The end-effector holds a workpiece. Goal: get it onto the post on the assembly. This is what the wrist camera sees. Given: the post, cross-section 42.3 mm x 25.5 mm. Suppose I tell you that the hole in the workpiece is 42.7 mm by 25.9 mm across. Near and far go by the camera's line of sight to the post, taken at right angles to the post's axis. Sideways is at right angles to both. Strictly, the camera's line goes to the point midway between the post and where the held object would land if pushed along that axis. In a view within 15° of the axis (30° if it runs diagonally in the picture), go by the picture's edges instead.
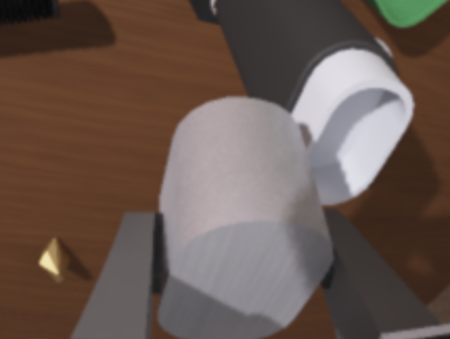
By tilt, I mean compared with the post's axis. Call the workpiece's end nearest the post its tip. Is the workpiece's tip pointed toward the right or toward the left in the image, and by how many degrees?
Toward the right, 5.9°

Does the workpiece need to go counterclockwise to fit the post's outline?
No

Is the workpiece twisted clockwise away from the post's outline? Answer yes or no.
No

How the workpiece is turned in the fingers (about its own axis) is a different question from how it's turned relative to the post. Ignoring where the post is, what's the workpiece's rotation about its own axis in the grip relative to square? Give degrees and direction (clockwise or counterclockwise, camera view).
9.4° clockwise

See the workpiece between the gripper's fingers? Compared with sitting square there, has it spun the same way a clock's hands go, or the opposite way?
It has spun the same way as a clock's hands, by 9.4°.

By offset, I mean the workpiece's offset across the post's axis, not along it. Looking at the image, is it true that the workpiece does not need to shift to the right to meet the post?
No

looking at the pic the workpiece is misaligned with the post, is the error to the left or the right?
to the left
